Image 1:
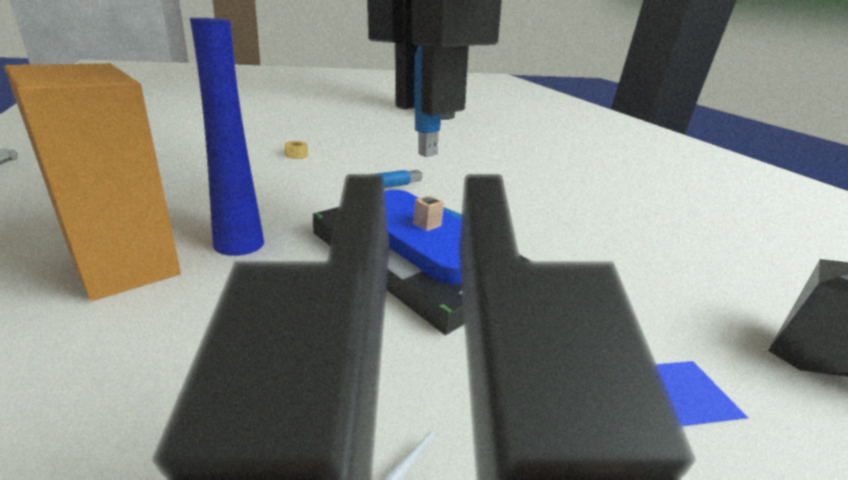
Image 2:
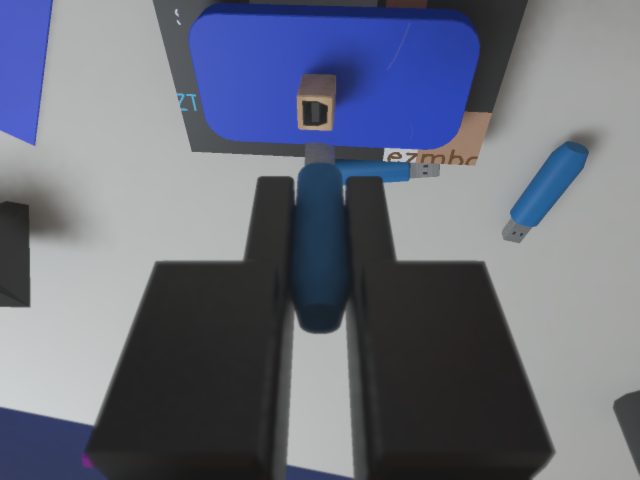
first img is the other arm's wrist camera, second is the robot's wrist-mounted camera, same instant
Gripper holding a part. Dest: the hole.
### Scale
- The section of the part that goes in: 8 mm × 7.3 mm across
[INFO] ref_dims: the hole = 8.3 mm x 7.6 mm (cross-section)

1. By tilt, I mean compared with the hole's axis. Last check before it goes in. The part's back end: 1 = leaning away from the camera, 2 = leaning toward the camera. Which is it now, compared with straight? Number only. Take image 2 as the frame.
2
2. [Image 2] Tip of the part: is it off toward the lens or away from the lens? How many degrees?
Away from the lens, 2°
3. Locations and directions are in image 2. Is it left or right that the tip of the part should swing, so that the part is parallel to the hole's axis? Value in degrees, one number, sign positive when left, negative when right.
-5
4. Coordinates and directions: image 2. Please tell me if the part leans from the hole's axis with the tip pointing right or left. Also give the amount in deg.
Left, 5°
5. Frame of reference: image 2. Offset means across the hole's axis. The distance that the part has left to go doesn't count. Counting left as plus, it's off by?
-3.2 mm
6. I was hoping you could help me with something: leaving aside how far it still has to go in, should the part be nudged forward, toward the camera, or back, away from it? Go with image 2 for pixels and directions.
back
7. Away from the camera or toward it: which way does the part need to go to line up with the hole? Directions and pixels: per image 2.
away
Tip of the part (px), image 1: [426, 154]
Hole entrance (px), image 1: [429, 200]
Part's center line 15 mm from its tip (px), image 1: [427, 124]
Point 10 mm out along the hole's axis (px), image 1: [431, 182]
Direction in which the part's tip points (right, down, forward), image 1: [-0.02, 0.89, 0.45]
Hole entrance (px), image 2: [315, 113]
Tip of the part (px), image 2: [320, 155]
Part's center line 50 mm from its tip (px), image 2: [320, 315]
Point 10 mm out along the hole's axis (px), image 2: [311, 131]
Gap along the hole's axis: 24.1 mm
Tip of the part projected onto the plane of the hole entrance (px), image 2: [326, 108]
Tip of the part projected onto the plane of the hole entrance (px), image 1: [422, 198]
